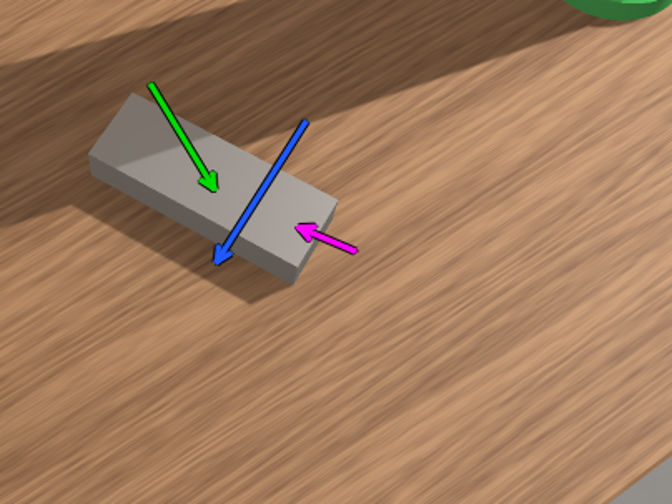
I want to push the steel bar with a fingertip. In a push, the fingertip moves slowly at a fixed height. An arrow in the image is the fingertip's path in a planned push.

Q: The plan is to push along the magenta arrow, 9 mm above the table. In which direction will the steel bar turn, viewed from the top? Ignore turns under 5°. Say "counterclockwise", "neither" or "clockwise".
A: neither
